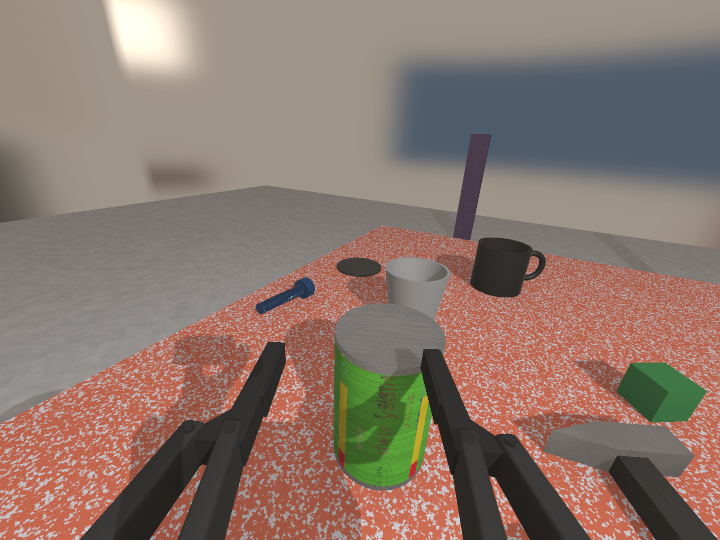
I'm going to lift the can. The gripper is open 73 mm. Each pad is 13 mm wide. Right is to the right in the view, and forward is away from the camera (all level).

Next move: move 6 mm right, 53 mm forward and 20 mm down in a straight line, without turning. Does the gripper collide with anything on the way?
Yes.
